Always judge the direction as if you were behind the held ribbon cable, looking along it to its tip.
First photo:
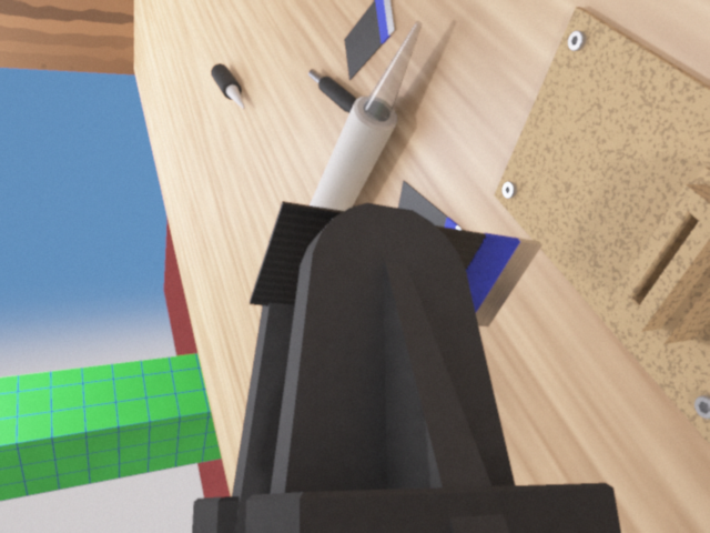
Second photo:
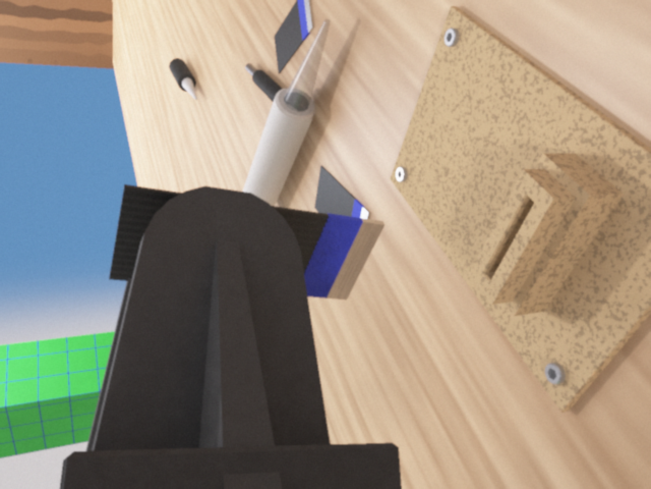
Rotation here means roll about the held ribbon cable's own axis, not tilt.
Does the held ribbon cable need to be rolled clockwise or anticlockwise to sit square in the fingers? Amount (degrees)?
Clockwise, 30°
